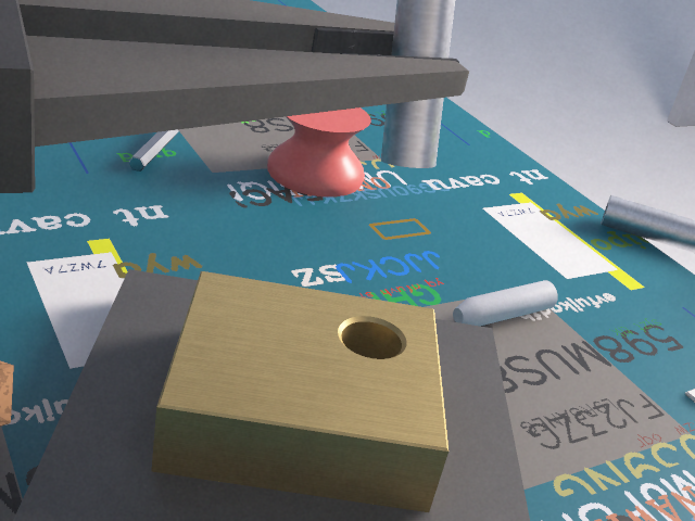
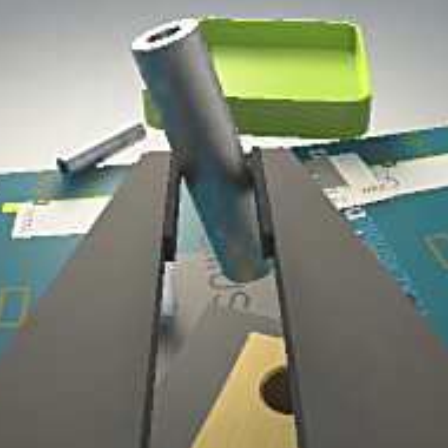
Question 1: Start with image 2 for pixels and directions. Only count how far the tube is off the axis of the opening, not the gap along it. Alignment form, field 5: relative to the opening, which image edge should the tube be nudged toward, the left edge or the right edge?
Right edge
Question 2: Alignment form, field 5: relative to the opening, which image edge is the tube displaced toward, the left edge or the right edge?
Left edge
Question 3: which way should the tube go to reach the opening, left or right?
right
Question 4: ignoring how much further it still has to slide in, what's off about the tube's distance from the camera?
it's too far
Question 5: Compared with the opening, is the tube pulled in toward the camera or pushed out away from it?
Pushed out
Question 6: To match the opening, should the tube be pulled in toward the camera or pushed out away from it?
Pulled in
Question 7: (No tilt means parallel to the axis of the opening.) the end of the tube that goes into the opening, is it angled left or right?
right
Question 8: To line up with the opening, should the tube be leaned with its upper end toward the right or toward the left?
Its upper end should be leaned toward the right.
